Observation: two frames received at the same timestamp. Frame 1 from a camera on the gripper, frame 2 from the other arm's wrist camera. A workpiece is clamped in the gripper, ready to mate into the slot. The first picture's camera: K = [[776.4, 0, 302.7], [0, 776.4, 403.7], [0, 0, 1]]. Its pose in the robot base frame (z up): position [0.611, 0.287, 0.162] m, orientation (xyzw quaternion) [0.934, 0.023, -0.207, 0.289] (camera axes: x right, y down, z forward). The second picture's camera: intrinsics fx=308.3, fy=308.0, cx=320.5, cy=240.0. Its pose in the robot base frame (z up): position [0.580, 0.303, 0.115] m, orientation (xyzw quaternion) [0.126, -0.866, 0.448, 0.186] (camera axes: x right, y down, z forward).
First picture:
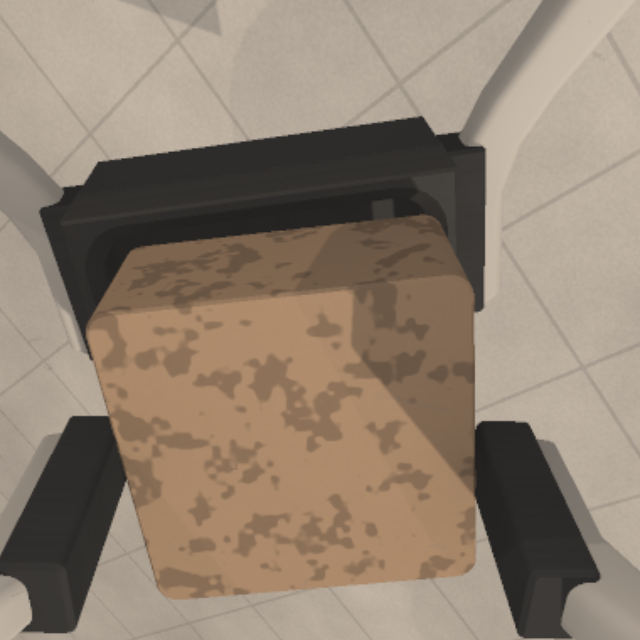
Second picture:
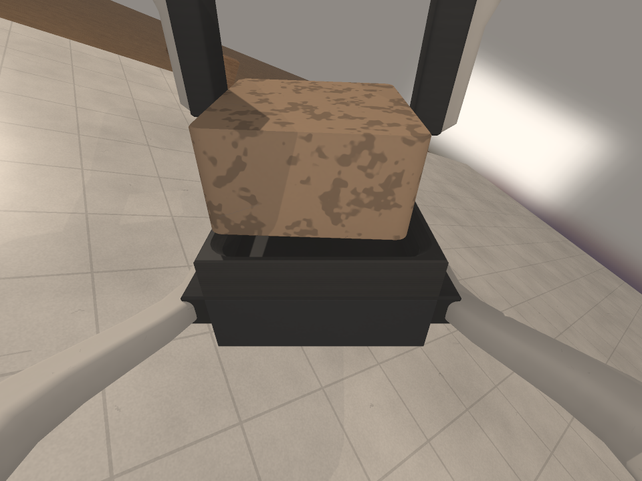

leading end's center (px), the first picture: (299, 372)
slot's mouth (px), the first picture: (284, 367)
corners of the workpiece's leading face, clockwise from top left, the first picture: (121, 248), (442, 211), (449, 477), (183, 502)
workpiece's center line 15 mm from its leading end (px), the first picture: (298, 432)
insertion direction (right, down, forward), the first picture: [-0.04, -0.55, 0.84]
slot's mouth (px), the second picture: (320, 201)
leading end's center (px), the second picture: (312, 189)
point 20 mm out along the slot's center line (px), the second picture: (320, 120)
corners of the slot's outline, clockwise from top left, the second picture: (253, 170), (388, 170), (426, 250), (215, 250)
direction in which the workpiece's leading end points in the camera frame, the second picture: [-0.03, 0.79, 0.62]
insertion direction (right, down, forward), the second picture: [0.00, 0.82, 0.57]
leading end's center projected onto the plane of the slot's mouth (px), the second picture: (312, 204)
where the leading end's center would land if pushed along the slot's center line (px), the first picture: (298, 357)

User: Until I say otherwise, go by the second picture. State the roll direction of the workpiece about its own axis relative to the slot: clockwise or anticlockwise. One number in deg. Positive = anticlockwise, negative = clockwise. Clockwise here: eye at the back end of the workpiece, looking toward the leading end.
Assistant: -1

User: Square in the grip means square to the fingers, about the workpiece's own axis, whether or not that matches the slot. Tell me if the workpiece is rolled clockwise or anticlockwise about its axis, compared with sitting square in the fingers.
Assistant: anticlockwise

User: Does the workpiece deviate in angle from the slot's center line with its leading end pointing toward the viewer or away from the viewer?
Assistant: away

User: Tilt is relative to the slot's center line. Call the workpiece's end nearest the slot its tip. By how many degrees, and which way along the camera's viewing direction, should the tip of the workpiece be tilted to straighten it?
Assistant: 3° toward the camera

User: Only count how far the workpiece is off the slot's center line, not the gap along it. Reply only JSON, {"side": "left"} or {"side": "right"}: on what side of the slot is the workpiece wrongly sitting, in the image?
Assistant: {"side": "left"}

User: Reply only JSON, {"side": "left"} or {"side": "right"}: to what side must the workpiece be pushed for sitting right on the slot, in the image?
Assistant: {"side": "right"}

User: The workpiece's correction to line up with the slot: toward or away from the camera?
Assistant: Away

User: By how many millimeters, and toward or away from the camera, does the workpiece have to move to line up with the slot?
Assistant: 1 mm away from the camera.
